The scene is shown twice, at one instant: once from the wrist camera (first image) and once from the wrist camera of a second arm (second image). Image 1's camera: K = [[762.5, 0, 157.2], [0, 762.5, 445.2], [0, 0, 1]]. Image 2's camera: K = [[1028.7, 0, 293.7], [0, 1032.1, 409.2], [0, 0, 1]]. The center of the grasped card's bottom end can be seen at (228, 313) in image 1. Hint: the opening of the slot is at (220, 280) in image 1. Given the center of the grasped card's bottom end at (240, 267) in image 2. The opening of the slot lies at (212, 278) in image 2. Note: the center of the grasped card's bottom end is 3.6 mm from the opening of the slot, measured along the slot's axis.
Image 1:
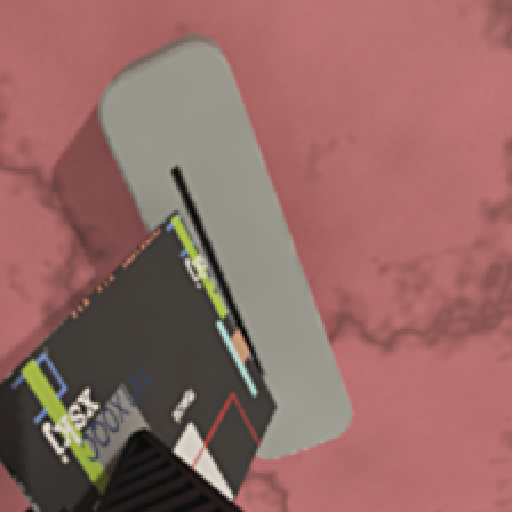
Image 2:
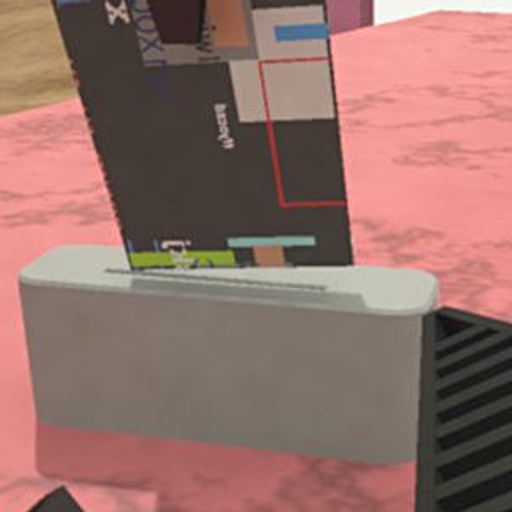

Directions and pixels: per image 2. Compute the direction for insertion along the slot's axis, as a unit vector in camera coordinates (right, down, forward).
[0.01, 0.89, 0.45]
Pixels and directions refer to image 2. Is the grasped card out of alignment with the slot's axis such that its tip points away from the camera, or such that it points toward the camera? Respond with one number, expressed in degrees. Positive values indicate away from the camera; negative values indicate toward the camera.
+18
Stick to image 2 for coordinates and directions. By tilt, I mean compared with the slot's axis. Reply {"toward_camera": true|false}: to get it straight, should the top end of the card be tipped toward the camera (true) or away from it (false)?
{"toward_camera": false}
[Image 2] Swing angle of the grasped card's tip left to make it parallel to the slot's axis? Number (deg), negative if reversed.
+8
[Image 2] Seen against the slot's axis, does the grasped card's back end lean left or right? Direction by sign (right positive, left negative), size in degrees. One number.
-8
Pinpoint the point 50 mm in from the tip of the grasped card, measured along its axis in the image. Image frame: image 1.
(153, 429)
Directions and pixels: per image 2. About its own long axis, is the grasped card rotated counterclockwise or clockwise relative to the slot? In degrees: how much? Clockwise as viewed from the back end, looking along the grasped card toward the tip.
Counterclockwise, 5°
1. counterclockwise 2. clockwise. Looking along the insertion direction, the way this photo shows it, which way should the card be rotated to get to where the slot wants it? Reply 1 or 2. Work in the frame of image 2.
2
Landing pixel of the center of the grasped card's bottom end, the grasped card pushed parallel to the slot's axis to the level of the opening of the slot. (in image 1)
(228, 308)
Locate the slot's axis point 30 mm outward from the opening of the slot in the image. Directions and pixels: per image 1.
(225, 328)
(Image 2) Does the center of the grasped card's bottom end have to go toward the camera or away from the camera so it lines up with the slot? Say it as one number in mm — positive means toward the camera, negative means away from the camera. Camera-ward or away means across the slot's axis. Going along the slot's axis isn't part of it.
-3.1
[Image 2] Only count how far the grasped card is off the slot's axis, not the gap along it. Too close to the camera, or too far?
Too close.
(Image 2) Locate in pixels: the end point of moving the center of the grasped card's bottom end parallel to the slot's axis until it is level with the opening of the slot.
(241, 282)
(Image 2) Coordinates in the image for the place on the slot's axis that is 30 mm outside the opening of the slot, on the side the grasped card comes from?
(207, 152)
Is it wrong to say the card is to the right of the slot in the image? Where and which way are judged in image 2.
No
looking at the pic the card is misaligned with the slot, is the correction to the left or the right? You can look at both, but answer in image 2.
to the left
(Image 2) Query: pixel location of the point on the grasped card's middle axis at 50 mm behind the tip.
(200, 69)
